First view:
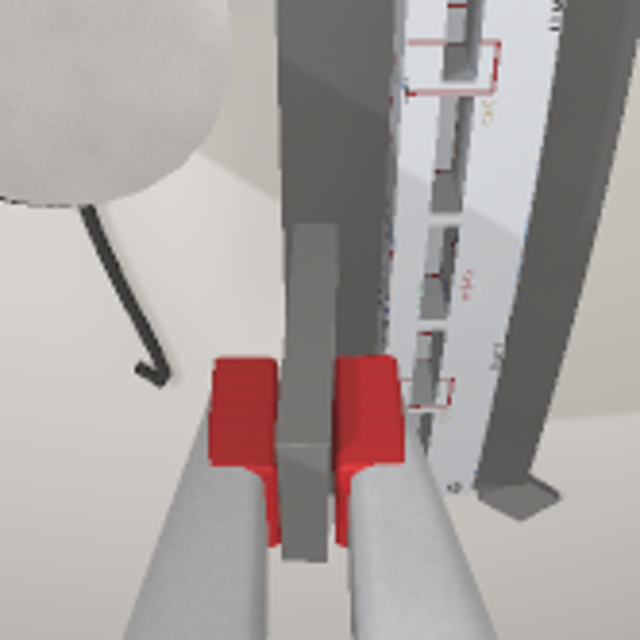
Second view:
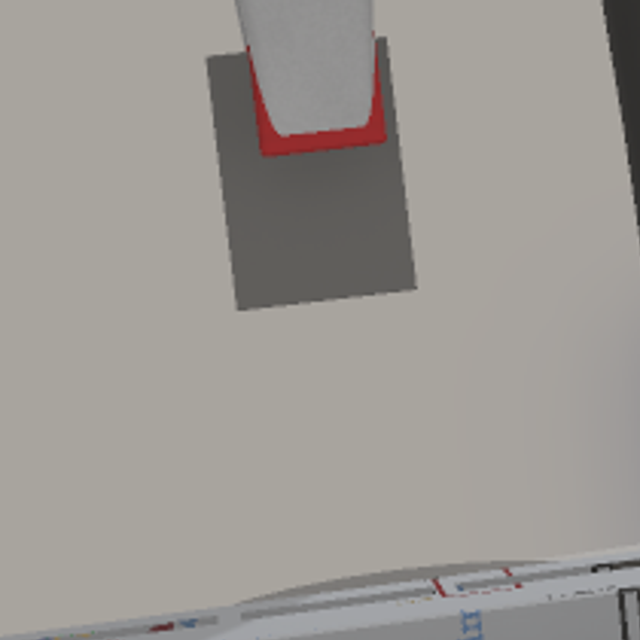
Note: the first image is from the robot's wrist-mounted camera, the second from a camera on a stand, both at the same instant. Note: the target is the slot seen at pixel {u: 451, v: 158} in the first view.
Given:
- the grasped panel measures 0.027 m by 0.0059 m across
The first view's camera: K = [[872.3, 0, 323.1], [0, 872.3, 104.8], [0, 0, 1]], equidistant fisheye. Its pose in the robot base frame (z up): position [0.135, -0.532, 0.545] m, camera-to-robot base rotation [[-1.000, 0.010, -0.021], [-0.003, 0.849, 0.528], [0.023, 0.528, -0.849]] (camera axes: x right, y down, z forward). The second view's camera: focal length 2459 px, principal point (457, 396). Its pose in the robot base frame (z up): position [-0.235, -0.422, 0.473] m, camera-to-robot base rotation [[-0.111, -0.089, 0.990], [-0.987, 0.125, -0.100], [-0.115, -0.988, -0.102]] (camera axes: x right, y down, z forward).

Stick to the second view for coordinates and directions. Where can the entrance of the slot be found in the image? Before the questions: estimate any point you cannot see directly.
(337, 603)

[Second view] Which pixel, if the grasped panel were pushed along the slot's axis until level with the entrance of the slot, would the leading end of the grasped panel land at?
(359, 568)

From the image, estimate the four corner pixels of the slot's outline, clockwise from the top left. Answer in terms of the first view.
(440, 97), (475, 96), (461, 213), (429, 214)

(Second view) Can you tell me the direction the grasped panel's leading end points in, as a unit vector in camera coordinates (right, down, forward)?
[0.12, 0.99, 0.05]

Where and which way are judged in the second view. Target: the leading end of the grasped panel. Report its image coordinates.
(326, 300)

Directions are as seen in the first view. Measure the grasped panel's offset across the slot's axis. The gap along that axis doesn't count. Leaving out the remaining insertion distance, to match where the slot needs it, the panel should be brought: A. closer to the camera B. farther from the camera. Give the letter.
B

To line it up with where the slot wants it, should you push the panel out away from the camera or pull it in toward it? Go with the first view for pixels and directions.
Push out

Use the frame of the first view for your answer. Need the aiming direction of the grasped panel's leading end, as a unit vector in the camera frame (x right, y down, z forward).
[0.03, -0.53, 0.85]

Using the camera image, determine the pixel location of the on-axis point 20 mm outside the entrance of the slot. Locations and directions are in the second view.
(320, 463)

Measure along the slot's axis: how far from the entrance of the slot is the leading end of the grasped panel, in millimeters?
41.0 mm

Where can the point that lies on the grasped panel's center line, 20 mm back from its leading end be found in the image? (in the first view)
(310, 396)

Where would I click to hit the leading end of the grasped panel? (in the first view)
(316, 292)

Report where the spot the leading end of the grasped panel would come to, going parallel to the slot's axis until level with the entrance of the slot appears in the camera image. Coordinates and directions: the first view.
(312, 138)

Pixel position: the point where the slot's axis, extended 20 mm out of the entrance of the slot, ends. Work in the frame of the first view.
(467, 224)

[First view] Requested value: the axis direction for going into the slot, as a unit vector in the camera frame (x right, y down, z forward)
[-0.02, -0.53, 0.85]
